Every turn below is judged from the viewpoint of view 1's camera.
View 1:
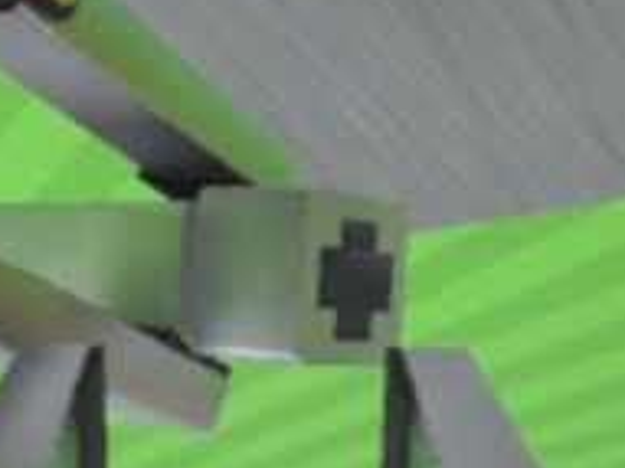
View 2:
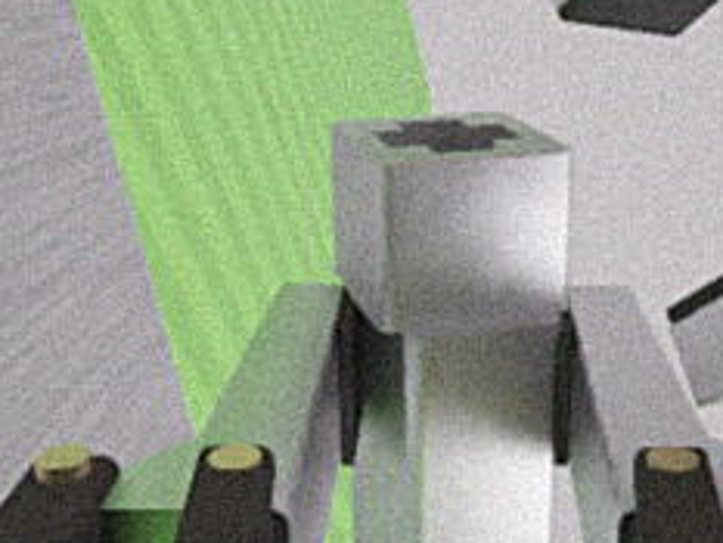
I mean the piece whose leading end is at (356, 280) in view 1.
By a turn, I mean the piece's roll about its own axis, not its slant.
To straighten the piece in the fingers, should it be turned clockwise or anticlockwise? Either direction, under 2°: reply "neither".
clockwise
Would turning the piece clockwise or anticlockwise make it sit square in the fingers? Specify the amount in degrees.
20° clockwise
